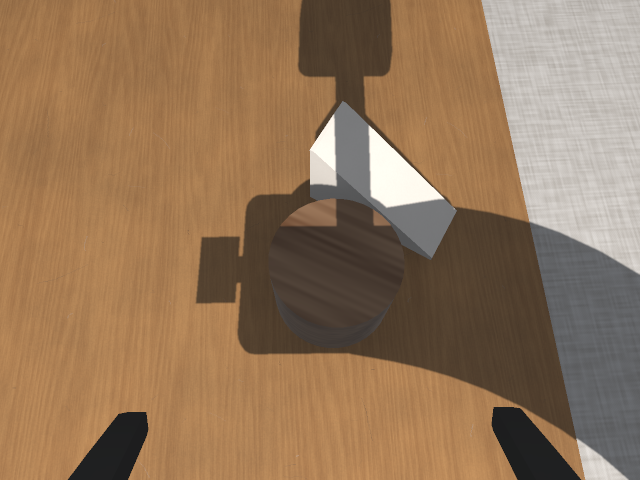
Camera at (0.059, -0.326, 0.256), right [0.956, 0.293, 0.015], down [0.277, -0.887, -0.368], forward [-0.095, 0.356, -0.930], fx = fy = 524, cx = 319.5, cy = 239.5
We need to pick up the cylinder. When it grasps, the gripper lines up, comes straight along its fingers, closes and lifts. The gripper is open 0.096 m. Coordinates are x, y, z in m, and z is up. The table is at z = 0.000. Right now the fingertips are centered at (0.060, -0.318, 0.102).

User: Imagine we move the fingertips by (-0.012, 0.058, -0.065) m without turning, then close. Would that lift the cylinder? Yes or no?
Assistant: Yes
